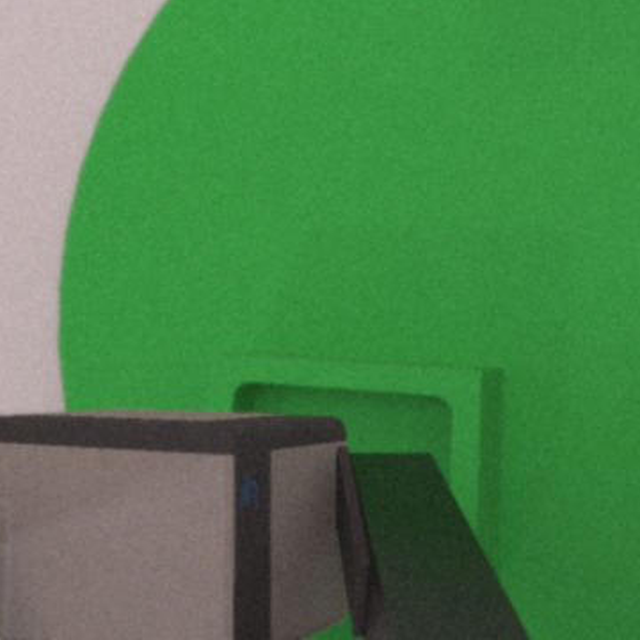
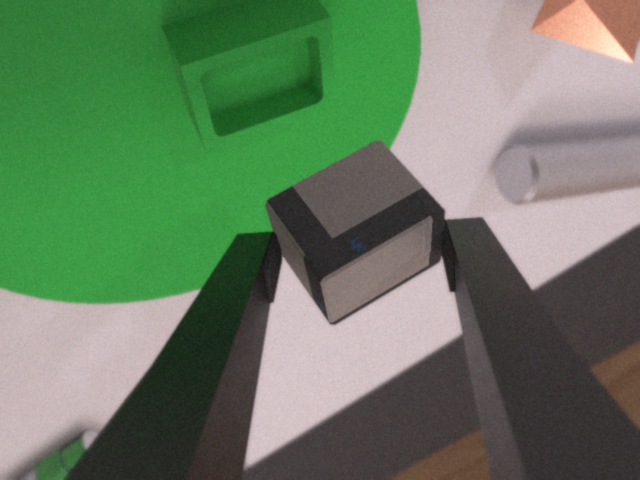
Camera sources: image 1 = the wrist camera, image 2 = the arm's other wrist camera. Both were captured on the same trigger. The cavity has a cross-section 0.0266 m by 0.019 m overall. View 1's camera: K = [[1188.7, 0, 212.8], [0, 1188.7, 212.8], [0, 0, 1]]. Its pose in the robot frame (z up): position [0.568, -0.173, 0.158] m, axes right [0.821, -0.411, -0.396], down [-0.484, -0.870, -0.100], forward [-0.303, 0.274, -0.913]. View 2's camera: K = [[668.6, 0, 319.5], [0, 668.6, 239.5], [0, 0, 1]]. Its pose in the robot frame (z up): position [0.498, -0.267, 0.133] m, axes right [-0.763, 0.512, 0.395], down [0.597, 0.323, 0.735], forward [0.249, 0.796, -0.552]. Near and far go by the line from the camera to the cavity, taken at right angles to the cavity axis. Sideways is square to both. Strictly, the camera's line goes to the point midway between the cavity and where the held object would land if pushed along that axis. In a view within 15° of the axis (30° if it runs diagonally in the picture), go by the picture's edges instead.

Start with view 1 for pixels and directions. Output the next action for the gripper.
Swing the grasped block's back end 3° toward the bottom of the picture and 7° toward the viewer, pivoting on its leading end. Turn it 3° clockwise, as seen from its back end. Then guide it straight in.
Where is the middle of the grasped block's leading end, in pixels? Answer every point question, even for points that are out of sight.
(222, 509)
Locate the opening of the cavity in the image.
(335, 470)
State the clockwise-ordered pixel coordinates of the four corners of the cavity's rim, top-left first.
(233, 380), (453, 396), (447, 569), (225, 540)
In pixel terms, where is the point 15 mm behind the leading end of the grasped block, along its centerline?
(126, 528)
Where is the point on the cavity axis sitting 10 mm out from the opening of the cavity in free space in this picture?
(307, 479)
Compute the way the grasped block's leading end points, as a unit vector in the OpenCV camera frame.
[0.51, 0.11, 0.85]
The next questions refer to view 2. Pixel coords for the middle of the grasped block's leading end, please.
(327, 196)
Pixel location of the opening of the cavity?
(265, 88)
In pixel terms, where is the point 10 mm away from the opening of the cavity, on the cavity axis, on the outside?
(282, 117)
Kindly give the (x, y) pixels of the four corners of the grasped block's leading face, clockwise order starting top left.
(265, 200), (378, 139), (381, 192), (280, 249)
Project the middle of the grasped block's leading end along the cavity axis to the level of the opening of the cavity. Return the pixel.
(265, 87)
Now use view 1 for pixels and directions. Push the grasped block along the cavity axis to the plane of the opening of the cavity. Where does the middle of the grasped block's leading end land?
(335, 472)
